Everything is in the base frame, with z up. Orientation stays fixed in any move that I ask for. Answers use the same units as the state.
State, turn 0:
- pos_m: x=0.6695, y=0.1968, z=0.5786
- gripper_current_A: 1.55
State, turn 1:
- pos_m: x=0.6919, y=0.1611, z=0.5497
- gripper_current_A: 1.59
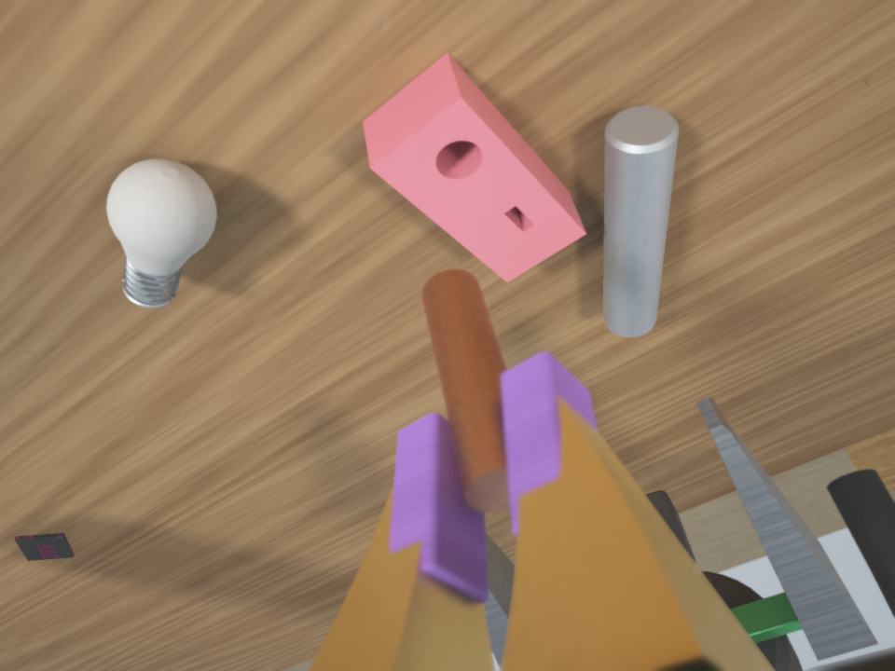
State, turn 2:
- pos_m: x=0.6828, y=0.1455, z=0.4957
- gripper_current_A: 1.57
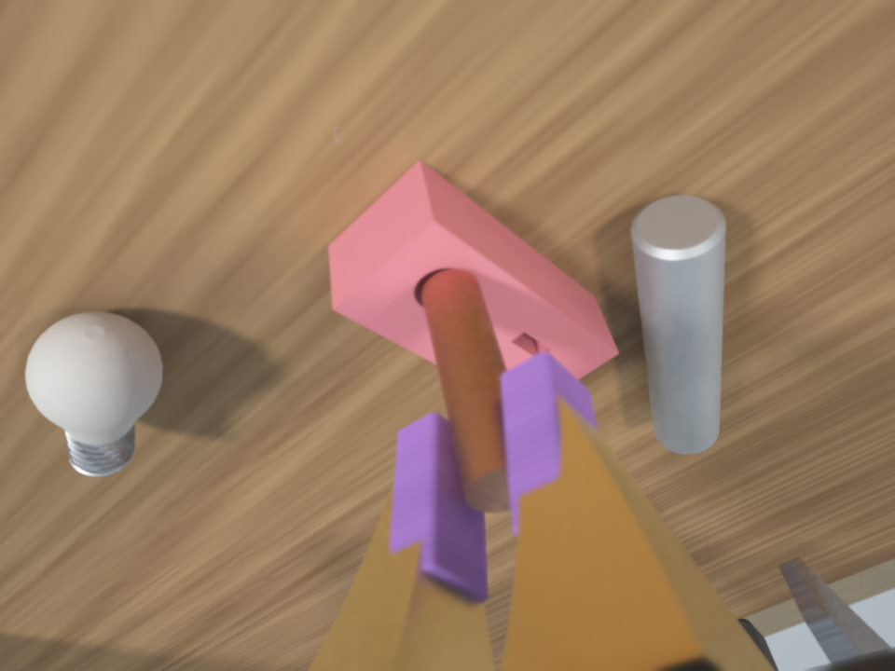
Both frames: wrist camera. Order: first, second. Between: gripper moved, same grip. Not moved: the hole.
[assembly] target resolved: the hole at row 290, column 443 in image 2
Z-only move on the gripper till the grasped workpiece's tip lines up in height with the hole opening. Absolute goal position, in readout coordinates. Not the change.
x=0.6828, y=0.1455, z=0.4936
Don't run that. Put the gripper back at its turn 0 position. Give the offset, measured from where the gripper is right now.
x=-0.0133, y=0.0513, z=0.0829
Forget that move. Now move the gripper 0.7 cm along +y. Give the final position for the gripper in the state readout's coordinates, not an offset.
x=0.6828, y=0.1525, z=0.4957
